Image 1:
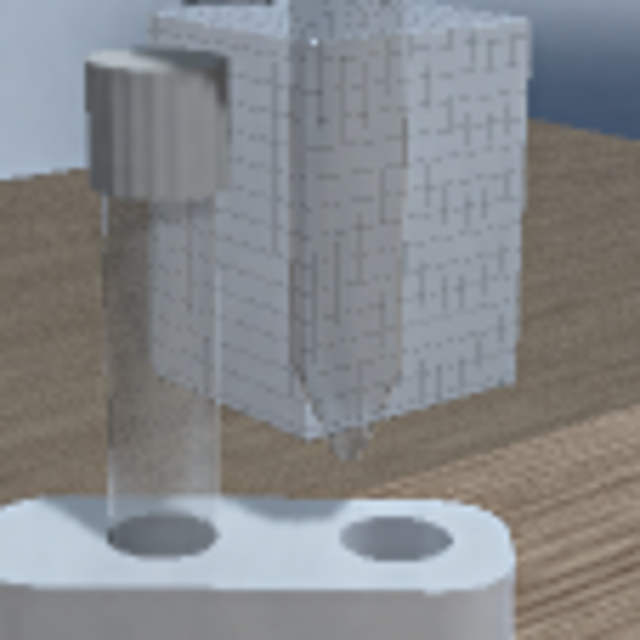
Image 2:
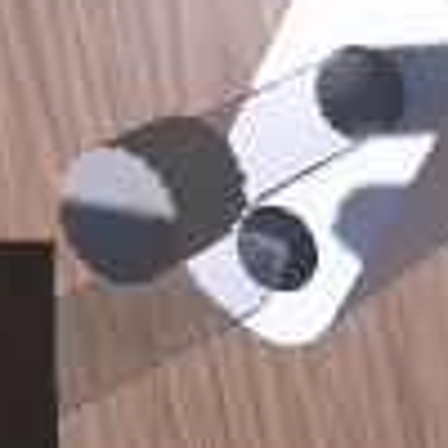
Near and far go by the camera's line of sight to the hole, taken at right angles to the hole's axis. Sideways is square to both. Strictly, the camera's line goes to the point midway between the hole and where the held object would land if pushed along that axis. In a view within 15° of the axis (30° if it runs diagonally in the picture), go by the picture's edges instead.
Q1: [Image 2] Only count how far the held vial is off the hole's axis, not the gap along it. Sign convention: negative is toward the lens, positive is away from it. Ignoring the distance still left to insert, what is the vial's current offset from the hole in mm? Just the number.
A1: -7

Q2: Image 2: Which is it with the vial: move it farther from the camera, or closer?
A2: Move it farther from the camera, 7 mm.

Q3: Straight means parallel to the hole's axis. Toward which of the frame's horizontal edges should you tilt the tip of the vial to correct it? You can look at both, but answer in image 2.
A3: Toward the top edge
